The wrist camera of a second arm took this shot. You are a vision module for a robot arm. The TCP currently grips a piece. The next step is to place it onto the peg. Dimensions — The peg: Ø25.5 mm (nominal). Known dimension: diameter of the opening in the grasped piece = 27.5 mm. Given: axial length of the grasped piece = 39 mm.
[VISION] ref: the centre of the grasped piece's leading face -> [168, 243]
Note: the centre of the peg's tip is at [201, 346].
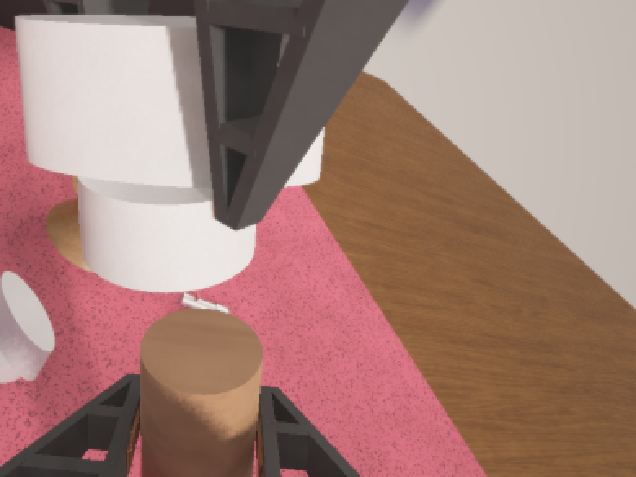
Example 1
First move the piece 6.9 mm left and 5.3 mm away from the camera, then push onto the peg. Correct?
No. That move goes the wrong way. Move the piece 6.9 mm right and 5.3 mm away from the camera. Then slide it straight on.
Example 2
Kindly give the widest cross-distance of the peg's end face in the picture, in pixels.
123 px
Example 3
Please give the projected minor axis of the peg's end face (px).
86 px
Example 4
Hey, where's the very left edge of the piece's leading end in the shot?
[83, 242]
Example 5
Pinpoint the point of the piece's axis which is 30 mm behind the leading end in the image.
[168, 79]
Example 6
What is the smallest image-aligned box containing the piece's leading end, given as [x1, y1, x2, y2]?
[81, 206, 254, 293]
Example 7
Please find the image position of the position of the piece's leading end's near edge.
[163, 293]
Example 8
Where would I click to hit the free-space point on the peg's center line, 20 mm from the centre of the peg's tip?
[204, 262]
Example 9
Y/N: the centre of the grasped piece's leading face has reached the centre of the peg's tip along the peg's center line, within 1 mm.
No
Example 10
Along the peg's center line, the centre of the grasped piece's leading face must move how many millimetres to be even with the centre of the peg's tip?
27.2 mm
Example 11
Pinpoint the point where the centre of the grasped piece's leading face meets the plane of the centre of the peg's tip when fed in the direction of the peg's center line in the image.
[167, 364]
